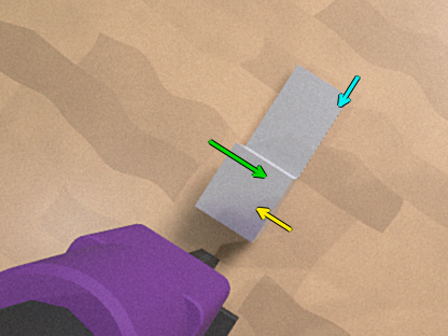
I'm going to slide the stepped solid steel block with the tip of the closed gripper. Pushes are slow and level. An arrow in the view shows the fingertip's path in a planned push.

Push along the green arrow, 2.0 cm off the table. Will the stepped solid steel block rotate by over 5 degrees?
No.
